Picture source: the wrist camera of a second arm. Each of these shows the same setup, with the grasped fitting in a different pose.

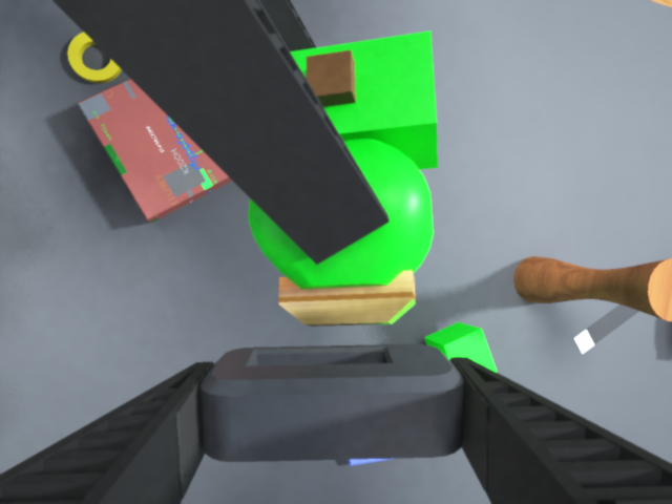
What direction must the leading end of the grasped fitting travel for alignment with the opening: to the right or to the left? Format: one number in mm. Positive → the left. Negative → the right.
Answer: 6.6
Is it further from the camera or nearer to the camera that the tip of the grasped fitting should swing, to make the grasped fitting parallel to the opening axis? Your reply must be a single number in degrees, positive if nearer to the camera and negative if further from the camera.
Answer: -19
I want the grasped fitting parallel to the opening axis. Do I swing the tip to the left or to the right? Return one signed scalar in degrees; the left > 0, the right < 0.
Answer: 0
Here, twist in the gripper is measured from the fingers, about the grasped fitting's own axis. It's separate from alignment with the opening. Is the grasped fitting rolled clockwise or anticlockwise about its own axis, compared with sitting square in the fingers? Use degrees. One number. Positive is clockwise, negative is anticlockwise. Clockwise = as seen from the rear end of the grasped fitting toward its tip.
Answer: 10
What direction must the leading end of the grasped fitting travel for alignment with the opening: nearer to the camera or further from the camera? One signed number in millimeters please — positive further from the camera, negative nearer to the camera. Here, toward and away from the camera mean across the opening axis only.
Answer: 1.5
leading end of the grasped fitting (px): (348,324)
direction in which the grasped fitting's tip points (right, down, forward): [0.01, 0.98, -0.22]
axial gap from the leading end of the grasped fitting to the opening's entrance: 7.6 mm

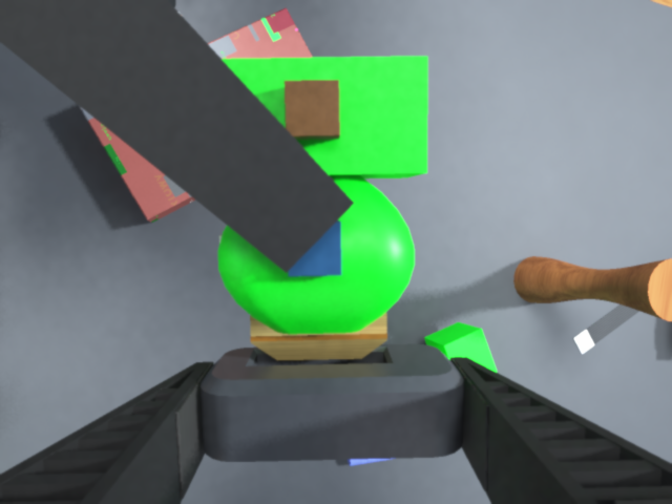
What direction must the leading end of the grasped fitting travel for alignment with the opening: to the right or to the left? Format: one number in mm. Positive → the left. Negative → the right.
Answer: 0.0
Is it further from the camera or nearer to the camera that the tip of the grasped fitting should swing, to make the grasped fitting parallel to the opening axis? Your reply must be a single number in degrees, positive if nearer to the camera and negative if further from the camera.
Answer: 0
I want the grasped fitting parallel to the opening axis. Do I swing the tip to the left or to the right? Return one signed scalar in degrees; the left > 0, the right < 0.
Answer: 0
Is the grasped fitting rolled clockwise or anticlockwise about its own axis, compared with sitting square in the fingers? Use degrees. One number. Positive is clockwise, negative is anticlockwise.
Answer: 0
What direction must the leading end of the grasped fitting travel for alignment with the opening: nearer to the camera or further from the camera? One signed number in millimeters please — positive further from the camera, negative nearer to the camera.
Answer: 0.0
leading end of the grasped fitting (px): (319,355)
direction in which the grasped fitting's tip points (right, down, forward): [0.02, 0.99, 0.11]
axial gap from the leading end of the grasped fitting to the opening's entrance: 0.1 mm

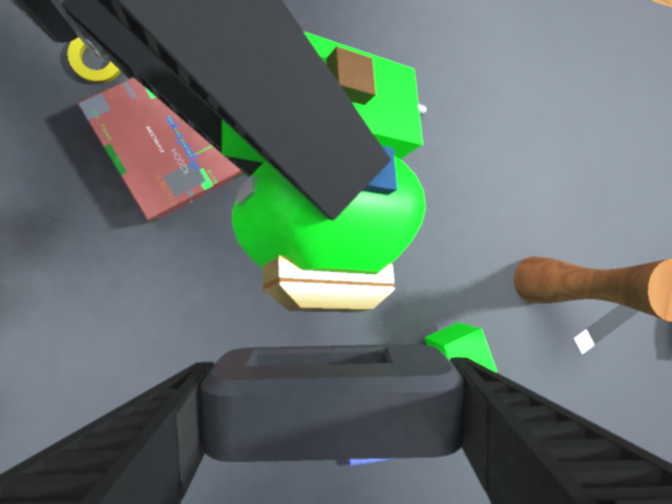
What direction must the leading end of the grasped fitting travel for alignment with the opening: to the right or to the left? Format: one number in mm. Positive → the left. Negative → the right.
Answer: 3.0
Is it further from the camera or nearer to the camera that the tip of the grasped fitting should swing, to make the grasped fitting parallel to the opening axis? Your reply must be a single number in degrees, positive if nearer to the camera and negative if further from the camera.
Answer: -21
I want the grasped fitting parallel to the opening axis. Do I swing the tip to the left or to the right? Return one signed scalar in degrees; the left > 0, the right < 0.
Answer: 2
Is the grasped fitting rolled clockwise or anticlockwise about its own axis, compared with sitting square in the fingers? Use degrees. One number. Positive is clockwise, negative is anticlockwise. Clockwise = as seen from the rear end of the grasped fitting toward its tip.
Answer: -15
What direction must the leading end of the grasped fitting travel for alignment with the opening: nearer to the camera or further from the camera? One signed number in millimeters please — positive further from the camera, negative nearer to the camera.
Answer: -1.5
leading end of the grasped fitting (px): (332,310)
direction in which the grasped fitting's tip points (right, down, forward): [0.06, 0.97, -0.25]
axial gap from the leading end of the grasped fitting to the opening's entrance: 10.2 mm

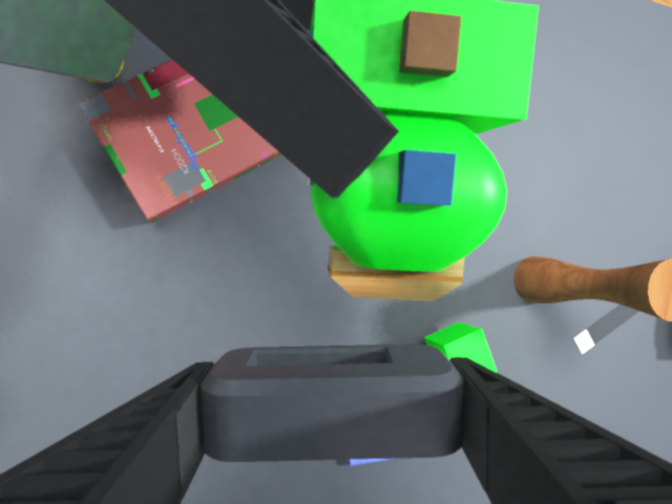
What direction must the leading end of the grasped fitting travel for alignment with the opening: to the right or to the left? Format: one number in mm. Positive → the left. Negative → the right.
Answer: 16.6
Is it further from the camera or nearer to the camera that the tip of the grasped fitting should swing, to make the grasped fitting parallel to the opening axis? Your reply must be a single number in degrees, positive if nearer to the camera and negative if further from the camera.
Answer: 0
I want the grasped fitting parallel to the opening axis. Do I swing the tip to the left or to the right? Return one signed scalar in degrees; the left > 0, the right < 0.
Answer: -5
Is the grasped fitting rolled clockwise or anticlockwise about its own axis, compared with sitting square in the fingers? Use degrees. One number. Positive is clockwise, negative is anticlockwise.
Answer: -32
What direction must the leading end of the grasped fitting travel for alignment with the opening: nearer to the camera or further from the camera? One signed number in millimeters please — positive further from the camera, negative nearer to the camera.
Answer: -4.1
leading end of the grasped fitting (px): (391,296)
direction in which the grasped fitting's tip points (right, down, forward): [-0.06, 0.99, 0.12]
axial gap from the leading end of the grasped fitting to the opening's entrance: 12.8 mm

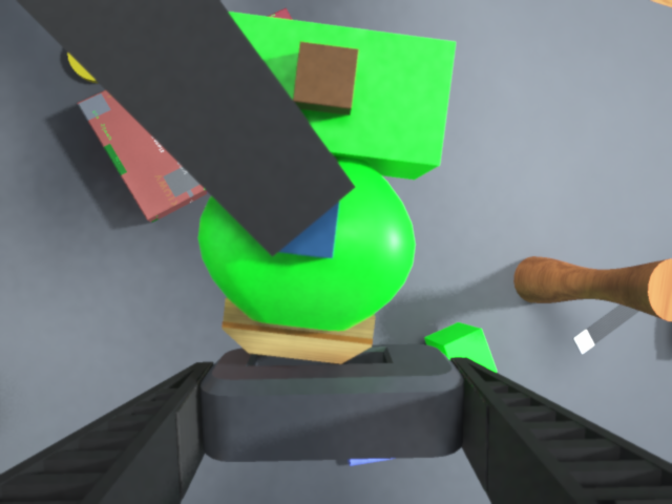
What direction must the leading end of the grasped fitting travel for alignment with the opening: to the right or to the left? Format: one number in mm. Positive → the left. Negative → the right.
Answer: -5.2
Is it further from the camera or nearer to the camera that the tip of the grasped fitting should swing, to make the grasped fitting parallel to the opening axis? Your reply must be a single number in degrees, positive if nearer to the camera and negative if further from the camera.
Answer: -3
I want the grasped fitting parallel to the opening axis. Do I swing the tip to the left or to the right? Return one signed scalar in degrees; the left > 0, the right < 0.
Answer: -8
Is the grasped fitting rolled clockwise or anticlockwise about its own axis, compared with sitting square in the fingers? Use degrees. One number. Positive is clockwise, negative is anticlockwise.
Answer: 0
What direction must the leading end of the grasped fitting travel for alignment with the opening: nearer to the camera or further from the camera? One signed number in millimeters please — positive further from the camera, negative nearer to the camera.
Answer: 9.8
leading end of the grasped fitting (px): (295,354)
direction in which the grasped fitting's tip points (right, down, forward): [-0.12, 0.99, 0.04]
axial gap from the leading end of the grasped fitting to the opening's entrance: 3.8 mm

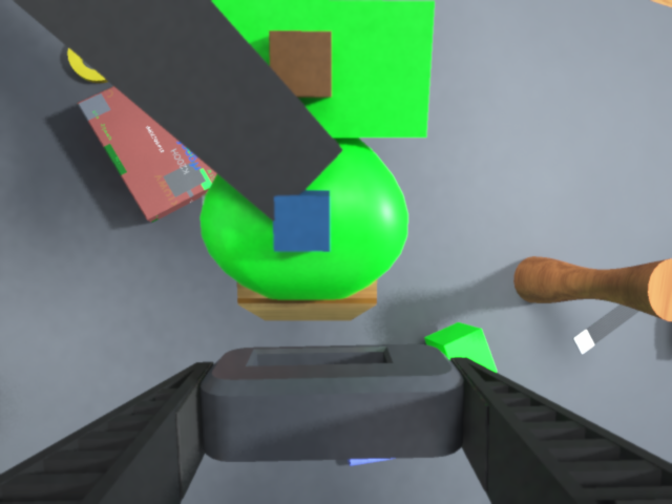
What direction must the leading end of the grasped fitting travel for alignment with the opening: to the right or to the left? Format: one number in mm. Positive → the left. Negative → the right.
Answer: -2.4
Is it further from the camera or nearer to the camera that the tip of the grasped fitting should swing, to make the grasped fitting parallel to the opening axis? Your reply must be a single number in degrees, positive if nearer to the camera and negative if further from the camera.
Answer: 11
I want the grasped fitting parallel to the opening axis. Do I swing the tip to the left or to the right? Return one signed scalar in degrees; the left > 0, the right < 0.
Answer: -1
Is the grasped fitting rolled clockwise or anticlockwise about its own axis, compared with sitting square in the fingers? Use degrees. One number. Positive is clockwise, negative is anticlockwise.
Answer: 0
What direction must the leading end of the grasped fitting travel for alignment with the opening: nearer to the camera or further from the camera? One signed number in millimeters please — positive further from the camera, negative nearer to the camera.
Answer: -0.2
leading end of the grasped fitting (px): (308,315)
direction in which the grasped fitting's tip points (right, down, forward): [-0.01, 0.95, 0.30]
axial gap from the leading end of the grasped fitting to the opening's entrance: 9.5 mm

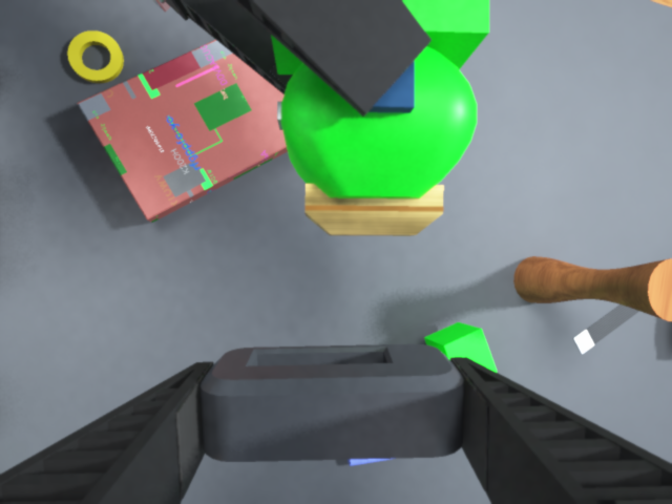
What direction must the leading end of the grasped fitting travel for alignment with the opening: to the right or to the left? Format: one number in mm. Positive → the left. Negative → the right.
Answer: 12.1
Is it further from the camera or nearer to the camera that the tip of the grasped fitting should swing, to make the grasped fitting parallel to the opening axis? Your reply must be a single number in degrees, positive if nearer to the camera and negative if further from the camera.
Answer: -7
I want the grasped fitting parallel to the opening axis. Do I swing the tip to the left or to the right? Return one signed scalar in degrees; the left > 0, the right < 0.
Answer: -1
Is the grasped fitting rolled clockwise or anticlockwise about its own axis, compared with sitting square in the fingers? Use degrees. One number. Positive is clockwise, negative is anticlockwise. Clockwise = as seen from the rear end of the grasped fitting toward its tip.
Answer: 0
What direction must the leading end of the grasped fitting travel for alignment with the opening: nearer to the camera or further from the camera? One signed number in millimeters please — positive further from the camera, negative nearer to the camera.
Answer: -0.6
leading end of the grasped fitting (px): (371,235)
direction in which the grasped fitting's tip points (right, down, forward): [0.00, 1.00, -0.01]
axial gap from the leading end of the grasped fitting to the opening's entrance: 27.3 mm

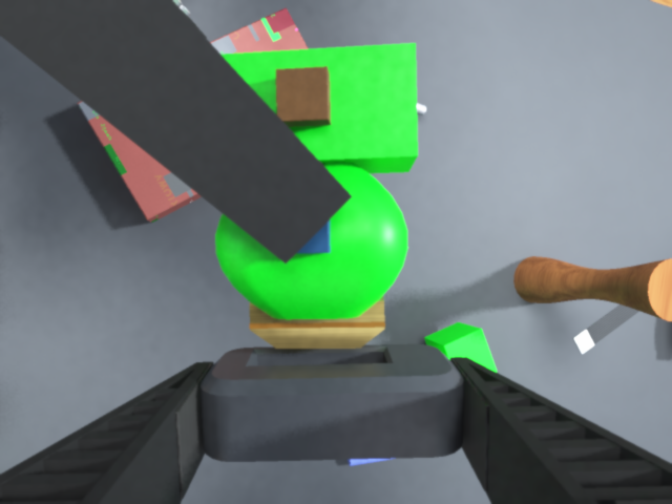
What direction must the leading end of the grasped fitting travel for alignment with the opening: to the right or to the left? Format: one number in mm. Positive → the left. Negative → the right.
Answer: 0.0
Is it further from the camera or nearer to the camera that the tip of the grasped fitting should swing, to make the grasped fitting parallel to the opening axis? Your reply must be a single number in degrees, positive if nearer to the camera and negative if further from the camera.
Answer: -4
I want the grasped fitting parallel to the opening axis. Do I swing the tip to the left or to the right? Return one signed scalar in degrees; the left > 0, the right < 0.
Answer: 0
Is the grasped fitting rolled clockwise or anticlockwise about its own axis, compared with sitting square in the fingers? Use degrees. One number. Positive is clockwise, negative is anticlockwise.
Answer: 5
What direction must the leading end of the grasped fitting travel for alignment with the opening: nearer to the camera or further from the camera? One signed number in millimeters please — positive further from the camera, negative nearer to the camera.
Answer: -0.2
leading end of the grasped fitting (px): (319,345)
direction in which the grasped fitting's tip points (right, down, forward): [0.03, 1.00, 0.03]
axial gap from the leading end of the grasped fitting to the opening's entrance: 2.4 mm
